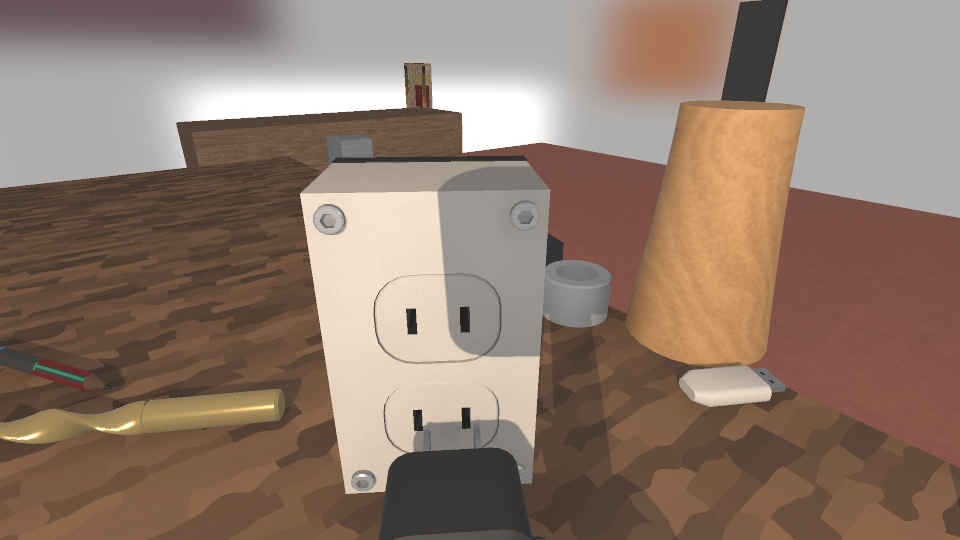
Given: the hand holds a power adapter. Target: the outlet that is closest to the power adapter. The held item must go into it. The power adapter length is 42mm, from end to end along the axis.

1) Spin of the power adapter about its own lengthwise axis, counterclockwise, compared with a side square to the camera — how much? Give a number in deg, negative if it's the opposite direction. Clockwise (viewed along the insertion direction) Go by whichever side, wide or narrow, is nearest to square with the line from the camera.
0
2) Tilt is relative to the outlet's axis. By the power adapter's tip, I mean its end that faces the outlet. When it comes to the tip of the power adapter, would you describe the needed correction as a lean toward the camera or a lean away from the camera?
Toward
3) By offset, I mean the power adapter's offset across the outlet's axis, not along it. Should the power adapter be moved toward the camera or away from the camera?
toward the camera
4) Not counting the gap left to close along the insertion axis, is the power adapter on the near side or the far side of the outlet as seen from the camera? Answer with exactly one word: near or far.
far
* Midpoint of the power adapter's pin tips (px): (451, 433)
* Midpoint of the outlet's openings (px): (442, 419)
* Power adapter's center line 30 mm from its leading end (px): (455, 529)
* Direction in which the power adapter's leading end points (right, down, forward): [-0.08, -0.33, 0.94]
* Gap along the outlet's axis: 2.8 mm
